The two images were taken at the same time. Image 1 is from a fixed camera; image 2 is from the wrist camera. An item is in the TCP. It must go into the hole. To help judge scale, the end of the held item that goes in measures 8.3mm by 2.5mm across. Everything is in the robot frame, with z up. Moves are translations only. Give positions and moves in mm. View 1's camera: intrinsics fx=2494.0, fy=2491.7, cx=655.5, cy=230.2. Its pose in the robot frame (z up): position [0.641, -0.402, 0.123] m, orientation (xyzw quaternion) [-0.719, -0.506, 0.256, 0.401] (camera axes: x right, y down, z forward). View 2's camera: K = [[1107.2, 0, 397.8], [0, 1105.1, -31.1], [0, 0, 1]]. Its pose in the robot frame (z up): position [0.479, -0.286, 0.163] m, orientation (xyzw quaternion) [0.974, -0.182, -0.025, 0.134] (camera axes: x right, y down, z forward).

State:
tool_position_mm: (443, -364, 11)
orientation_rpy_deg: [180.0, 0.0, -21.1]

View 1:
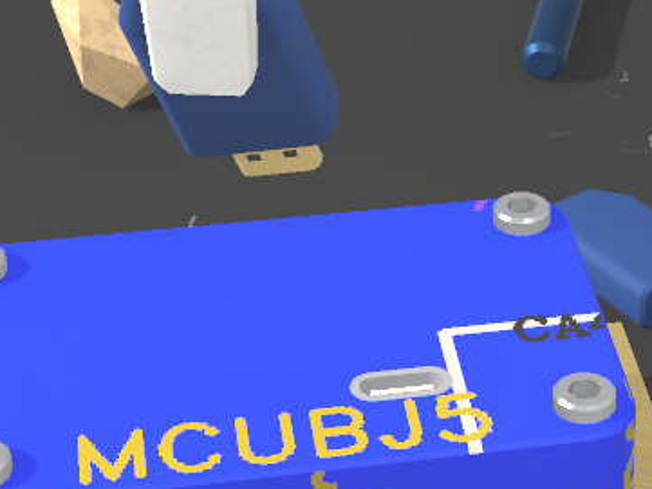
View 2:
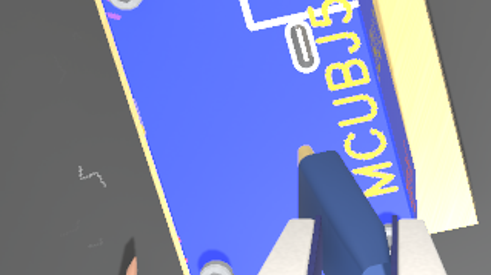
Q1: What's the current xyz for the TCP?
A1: (443, -364, 11)

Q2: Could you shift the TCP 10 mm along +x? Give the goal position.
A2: (453, -364, 11)

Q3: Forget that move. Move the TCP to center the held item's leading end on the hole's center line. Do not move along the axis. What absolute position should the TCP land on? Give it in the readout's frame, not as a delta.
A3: (445, -353, 11)
